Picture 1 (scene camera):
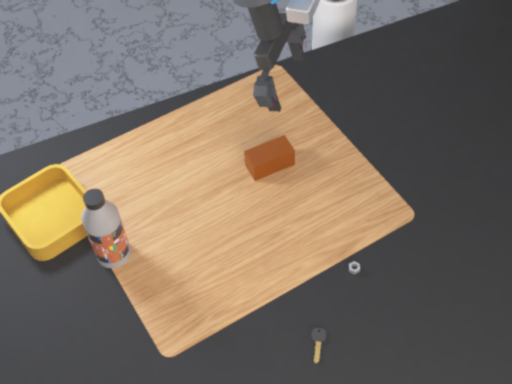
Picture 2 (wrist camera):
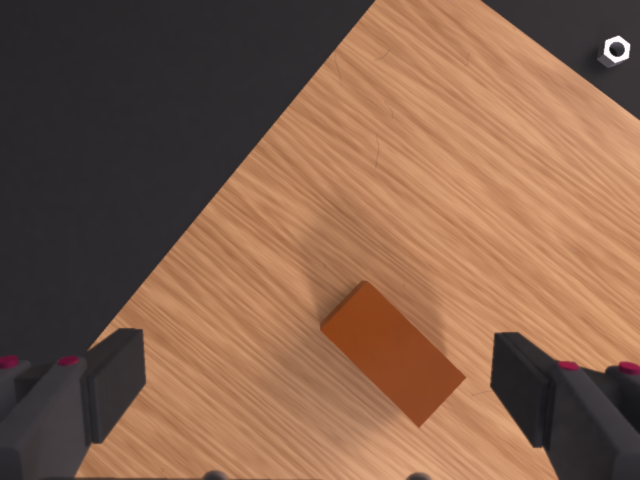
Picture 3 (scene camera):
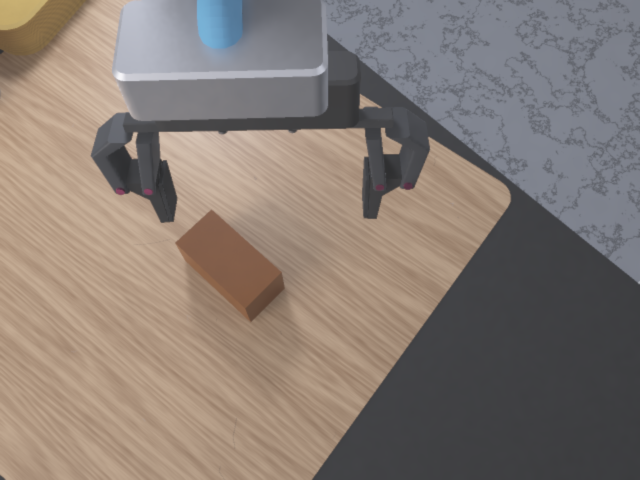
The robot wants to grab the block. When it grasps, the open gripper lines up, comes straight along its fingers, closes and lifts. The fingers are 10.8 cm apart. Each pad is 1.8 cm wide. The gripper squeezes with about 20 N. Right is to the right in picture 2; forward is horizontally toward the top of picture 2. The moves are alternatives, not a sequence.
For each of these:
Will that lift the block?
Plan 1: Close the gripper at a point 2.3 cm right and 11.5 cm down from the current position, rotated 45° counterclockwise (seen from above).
No.
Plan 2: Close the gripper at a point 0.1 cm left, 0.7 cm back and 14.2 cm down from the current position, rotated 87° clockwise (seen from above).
No.
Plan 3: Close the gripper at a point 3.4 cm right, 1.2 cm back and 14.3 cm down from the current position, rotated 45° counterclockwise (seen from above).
Yes.
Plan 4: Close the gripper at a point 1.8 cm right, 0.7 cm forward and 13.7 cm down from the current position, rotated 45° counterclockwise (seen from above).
Yes.
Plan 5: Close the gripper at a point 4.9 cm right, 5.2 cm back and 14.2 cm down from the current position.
No.
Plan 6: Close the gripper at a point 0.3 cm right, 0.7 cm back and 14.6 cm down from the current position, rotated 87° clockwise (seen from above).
No.
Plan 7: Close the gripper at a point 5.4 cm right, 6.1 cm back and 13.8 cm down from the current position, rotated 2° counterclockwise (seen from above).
No.
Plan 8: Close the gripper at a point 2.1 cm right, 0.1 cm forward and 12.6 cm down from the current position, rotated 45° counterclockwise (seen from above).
Yes.
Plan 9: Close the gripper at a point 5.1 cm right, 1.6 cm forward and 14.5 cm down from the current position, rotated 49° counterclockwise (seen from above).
Yes.
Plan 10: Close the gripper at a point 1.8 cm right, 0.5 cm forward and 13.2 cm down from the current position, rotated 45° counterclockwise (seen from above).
Yes.
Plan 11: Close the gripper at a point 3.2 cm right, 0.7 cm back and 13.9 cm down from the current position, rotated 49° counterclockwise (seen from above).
Yes.
